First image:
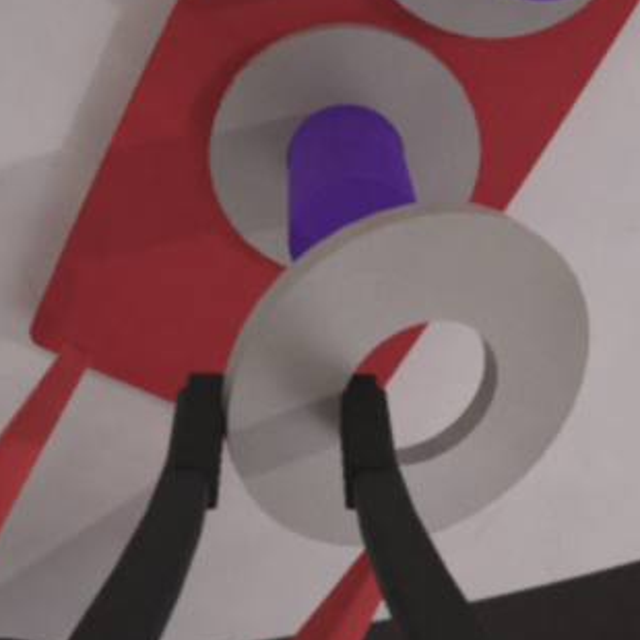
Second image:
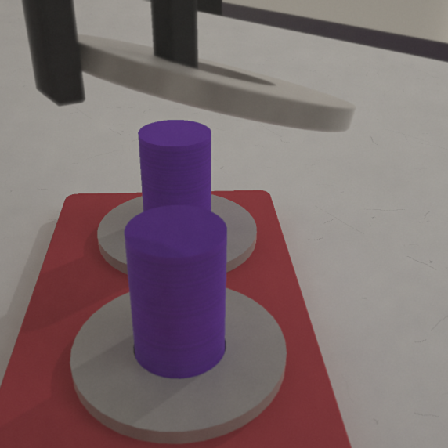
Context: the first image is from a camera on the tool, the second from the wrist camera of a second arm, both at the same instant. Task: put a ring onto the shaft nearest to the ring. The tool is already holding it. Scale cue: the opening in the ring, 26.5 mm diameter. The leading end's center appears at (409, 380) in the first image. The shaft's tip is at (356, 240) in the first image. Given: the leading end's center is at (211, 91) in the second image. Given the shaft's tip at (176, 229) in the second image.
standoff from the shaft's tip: 35.7 mm
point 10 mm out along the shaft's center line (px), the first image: (360, 266)
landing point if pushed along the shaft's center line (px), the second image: (210, 233)
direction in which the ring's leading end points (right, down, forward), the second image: [-0.24, 0.91, 0.33]
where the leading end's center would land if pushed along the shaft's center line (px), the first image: (389, 269)

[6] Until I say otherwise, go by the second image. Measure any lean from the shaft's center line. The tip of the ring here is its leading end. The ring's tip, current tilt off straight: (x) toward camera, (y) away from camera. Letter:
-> x

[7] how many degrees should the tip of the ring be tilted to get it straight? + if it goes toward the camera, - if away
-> -10.9°

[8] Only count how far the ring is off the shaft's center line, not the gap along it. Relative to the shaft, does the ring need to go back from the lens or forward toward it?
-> Back from the lens, 2.4 mm.

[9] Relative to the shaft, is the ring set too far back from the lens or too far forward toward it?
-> Too far forward toward the lens, 2.4 mm.
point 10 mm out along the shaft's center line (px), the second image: (174, 193)

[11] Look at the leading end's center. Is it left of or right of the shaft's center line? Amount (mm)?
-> right, 8.5 mm

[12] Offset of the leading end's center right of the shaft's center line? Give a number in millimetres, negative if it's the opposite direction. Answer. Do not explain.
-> +8.5

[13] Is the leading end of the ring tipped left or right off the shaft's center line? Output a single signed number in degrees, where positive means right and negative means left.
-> -13.0

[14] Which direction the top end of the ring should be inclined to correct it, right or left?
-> It should be inclined to the left.

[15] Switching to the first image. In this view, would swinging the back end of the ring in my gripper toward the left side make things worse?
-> No

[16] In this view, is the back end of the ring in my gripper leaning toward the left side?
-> No

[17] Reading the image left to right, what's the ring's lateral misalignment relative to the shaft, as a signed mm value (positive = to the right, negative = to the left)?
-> +5.1 mm

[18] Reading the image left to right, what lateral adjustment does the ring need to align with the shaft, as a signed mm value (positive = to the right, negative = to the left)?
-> -5.1 mm
